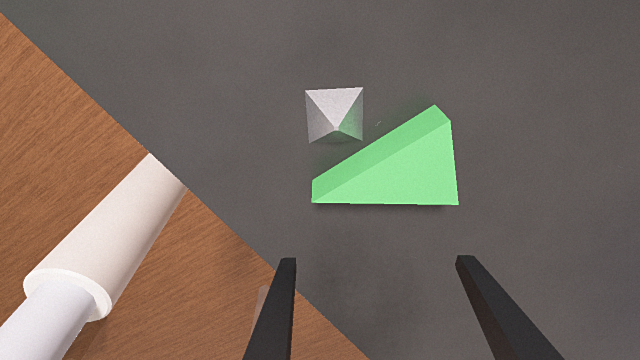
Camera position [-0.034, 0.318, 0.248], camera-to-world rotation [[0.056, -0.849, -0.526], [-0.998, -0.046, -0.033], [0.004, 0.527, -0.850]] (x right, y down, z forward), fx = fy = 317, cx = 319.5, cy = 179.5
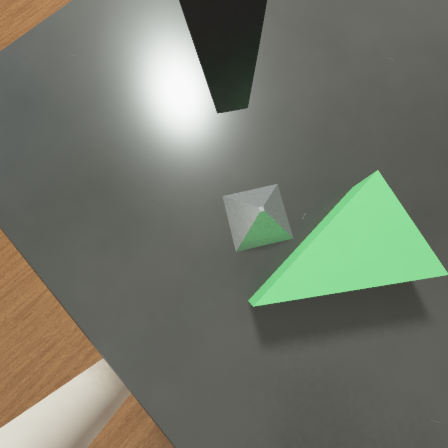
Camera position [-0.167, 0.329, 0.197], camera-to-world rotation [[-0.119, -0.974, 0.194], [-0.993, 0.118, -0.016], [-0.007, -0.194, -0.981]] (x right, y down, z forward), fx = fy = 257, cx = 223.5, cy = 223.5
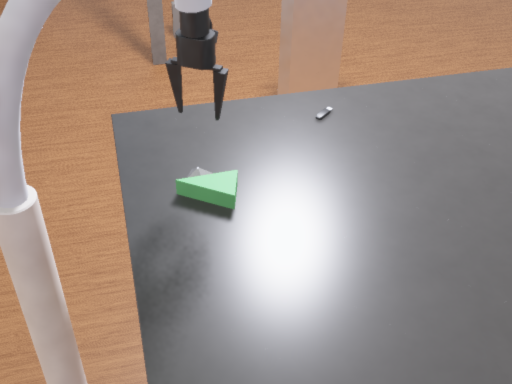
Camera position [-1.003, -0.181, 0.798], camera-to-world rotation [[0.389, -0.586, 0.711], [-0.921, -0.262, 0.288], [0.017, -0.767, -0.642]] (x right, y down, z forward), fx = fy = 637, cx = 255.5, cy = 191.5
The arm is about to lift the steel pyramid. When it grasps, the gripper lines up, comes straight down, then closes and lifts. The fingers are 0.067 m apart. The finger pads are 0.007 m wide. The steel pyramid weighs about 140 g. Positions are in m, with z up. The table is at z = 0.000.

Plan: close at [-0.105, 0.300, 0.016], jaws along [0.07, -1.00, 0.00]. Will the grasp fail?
Yes
